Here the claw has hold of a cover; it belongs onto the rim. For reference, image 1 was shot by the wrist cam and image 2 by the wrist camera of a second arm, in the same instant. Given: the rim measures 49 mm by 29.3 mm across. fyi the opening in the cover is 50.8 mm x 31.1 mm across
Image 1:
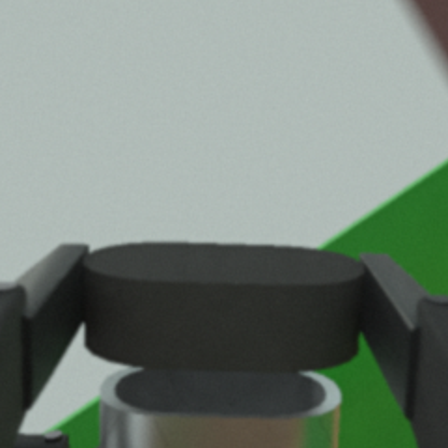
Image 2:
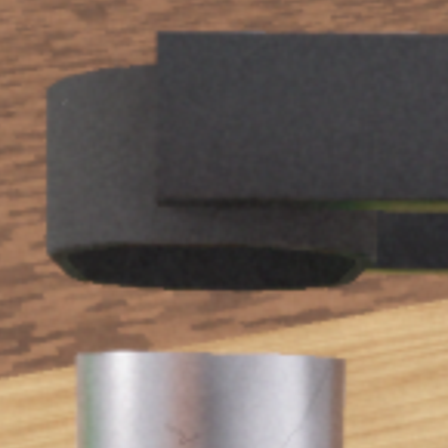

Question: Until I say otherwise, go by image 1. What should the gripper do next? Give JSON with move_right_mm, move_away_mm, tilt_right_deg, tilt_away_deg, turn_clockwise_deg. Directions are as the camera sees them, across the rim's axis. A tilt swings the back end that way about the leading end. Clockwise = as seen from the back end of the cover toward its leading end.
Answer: {"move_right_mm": 0.0, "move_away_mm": 0.0, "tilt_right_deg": 0, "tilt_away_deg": 0, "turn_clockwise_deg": 0}
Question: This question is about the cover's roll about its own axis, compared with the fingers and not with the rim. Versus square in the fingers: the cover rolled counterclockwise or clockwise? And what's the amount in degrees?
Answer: 0°
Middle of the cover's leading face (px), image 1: (222, 341)
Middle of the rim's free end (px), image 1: (221, 388)
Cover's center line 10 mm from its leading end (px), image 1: (224, 293)
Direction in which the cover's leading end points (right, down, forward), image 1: [-0.04, 0.98, 0.22]
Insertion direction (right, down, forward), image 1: [-0.04, 0.98, 0.22]
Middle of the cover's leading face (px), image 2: (212, 271)
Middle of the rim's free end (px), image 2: (211, 361)
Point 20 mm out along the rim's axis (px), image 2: (212, 184)
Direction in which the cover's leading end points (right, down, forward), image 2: [-0.01, 0.99, 0.13]
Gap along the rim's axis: 10.2 mm
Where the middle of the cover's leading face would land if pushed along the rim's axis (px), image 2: (211, 361)
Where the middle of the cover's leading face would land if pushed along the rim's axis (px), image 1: (221, 388)
